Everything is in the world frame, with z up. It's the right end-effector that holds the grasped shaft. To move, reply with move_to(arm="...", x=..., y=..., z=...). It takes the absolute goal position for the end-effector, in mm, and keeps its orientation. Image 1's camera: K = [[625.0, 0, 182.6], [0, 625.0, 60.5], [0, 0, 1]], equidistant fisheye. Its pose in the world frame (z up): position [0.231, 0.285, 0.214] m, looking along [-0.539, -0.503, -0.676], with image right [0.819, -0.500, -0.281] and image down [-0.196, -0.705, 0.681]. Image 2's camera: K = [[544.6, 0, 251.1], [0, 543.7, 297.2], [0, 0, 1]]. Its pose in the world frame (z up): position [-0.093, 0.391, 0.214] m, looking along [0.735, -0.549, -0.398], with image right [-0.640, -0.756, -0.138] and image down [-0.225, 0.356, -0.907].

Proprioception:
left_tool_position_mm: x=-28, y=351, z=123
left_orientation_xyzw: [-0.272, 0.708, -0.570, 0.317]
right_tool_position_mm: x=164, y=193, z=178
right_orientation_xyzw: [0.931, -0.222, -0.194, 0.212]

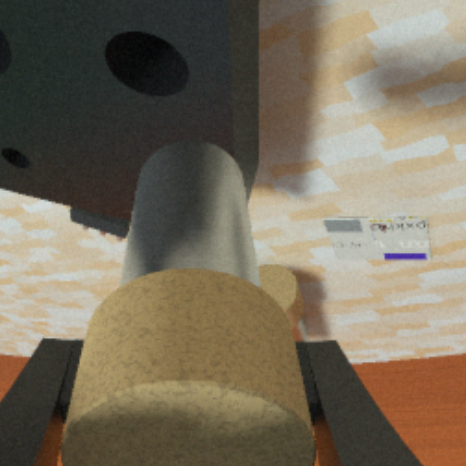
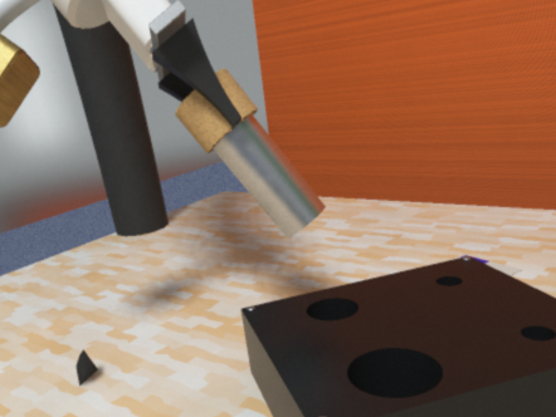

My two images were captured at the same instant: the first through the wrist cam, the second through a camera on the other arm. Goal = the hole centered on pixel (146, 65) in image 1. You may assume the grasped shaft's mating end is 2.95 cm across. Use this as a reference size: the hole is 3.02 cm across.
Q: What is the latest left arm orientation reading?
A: [-0.272, 0.708, -0.570, 0.317]
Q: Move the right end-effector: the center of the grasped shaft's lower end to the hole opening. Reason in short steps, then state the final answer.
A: Now at x=164, y=193, z=178
Move by x=-26, y=11, z=-46
x: 164 - 26 = 138
y: 193 + 11 = 204
z: 178 - 46 = 132
=> move_to(arm="right", x=138, y=204, z=132)
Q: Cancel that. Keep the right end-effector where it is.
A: move_to(arm="right", x=164, y=193, z=178)
